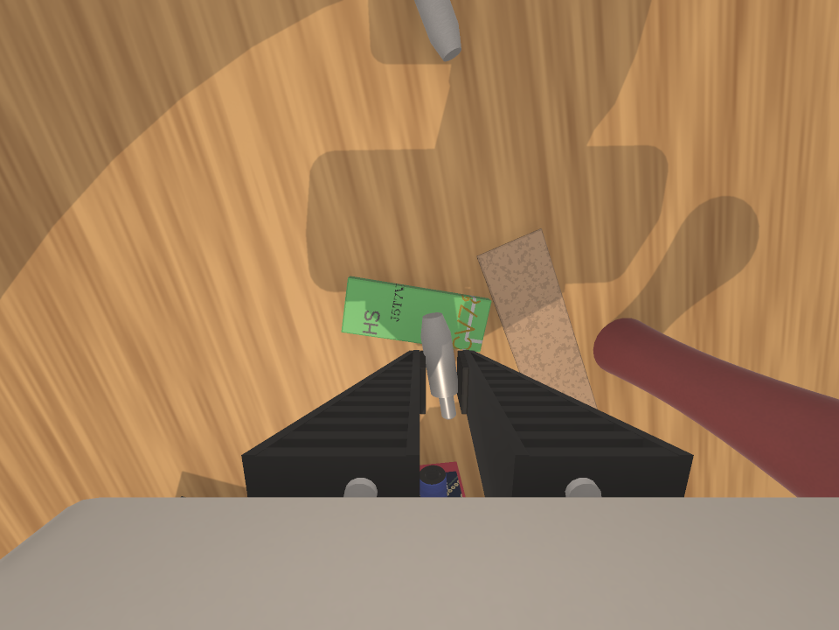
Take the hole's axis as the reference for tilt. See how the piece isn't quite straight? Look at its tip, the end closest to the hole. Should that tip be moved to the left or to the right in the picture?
Left
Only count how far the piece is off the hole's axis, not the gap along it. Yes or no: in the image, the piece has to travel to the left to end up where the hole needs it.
Yes
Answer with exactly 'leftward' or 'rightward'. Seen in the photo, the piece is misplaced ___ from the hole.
rightward
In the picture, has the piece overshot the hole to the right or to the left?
It has overshot to the right.
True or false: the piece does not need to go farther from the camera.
False
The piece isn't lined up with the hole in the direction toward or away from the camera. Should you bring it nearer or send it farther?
Farther
